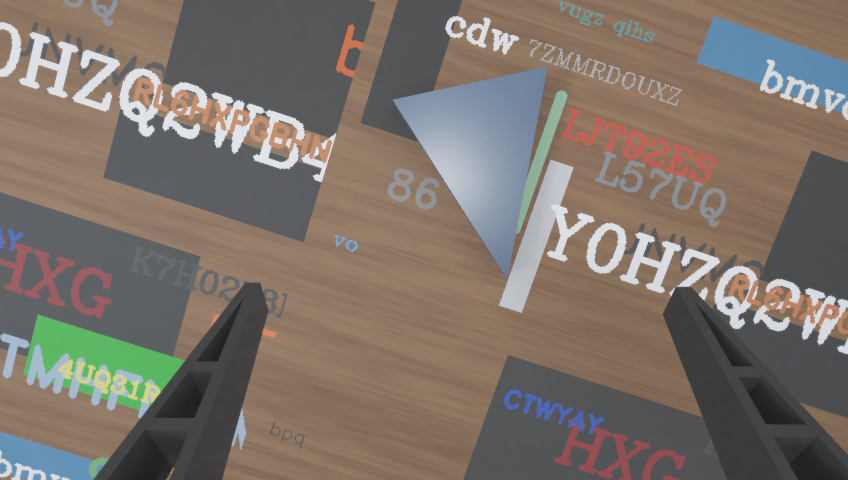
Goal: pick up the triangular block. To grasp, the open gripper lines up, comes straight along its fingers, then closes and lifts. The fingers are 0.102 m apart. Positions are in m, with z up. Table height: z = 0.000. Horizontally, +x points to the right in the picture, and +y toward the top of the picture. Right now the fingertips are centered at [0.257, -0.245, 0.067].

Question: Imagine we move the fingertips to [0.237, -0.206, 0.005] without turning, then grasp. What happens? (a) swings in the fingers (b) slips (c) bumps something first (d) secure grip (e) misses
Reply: d

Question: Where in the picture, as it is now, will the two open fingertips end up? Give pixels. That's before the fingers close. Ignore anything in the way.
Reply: [258, 153] and [537, 155]

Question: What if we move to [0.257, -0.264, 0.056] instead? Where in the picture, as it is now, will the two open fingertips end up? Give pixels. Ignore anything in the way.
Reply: [279, 355] and [646, 359]

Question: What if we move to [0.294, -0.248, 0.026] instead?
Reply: [415, 278] and [722, 281]
